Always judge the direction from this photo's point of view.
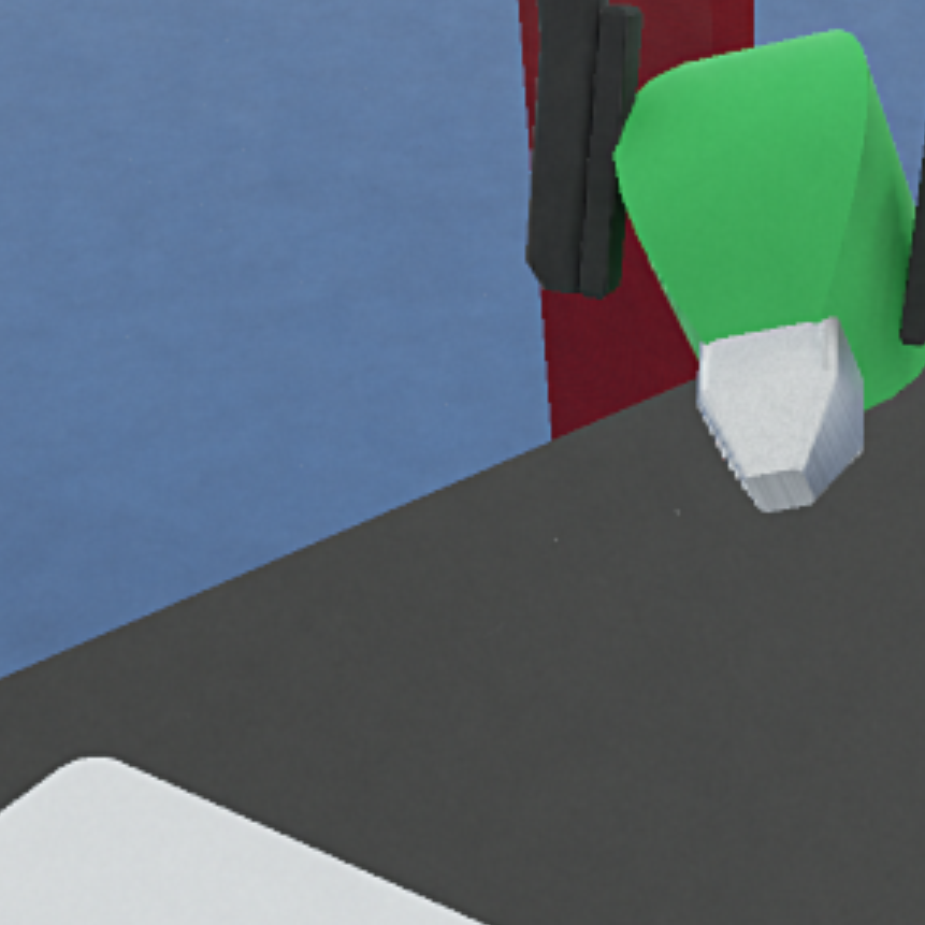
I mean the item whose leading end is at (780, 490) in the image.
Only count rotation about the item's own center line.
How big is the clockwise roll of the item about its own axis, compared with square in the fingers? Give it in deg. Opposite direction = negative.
-17
